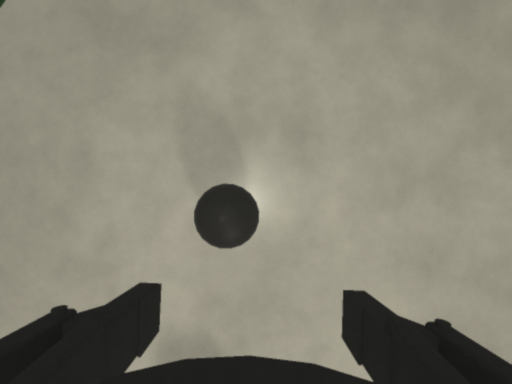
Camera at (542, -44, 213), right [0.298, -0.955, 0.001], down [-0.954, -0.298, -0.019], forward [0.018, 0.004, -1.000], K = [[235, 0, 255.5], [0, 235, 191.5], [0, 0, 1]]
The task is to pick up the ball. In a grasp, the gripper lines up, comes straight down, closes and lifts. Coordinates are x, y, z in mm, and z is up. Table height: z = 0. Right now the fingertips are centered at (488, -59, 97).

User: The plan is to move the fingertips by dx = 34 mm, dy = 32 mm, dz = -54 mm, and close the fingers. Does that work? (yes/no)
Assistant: no

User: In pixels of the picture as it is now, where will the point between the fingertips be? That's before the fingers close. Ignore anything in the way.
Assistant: (224, 216)

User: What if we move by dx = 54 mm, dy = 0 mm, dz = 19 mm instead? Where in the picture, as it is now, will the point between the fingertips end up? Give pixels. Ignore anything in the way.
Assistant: (289, 207)

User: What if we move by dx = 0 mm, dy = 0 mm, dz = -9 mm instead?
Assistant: (251, 302)

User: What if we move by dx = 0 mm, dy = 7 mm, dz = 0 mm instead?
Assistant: (237, 306)

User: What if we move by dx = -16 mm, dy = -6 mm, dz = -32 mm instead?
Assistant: (253, 314)
